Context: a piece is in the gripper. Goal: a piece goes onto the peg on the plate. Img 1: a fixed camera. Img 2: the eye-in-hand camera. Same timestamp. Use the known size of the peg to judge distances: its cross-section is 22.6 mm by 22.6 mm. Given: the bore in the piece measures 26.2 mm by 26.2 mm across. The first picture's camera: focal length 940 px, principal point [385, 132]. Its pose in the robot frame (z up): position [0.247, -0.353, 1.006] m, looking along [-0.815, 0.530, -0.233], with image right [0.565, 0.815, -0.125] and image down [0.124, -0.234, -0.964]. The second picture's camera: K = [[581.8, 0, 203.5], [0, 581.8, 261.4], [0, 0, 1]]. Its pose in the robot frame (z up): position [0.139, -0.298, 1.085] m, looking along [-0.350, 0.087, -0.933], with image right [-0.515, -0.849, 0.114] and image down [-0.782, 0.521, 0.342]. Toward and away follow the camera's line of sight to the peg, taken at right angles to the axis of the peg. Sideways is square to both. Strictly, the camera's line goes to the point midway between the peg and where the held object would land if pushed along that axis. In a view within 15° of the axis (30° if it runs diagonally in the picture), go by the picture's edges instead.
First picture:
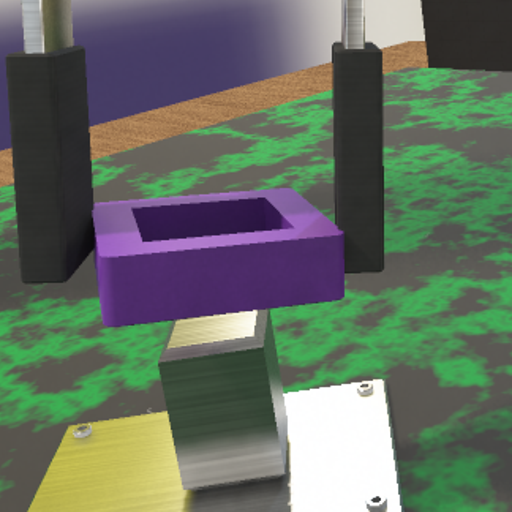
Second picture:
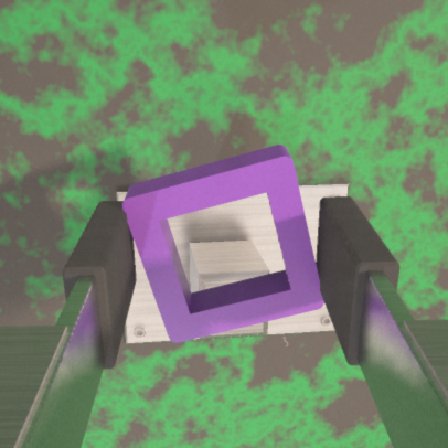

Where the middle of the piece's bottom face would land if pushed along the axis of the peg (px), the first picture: [231, 385]
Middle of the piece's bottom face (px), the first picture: [211, 278]
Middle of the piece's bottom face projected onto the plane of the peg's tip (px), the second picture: [214, 215]
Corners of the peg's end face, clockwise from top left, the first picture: [179, 312], [258, 301], [253, 335], [166, 348]
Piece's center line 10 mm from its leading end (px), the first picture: [209, 227]
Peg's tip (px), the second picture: [234, 307]
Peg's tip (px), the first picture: [214, 323]

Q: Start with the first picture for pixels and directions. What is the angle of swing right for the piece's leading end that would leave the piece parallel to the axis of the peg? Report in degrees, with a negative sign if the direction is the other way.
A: +7.6

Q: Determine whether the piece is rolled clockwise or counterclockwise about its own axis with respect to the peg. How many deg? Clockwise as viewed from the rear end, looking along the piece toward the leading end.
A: Counterclockwise, 15.3 degrees
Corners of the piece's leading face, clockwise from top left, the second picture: [126, 185], [285, 142], [317, 286], [173, 321]
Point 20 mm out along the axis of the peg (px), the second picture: [246, 336]

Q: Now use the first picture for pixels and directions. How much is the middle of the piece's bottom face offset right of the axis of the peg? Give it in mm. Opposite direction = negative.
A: +1

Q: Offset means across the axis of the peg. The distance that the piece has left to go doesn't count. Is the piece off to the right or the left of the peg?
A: It's off to the right.
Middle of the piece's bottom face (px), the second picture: [225, 237]

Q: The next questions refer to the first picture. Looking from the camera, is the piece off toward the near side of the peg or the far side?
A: Near side

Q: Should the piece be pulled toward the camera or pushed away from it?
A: pushed

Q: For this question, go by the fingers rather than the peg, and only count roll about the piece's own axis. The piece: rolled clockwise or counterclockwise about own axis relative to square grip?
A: Counterclockwise
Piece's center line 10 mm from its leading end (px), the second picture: [226, 253]

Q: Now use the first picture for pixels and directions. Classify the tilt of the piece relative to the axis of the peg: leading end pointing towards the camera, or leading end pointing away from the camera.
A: Towards

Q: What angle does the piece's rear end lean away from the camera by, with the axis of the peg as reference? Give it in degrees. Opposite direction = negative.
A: +3.0
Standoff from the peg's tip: 22 mm
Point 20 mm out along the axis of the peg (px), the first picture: [199, 240]
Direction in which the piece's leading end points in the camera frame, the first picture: [0.01, 0.99, 0.15]
